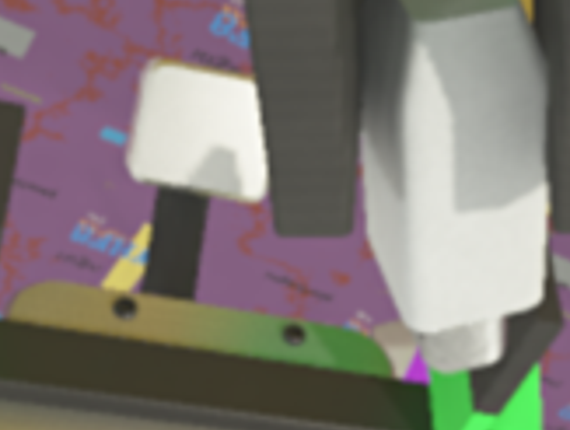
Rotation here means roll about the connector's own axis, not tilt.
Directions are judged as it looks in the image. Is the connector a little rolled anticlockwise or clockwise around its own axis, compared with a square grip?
Anticlockwise

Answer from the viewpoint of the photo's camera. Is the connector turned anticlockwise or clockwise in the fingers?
Anticlockwise

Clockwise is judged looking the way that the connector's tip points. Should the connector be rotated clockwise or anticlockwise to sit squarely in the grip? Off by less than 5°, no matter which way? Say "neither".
Clockwise
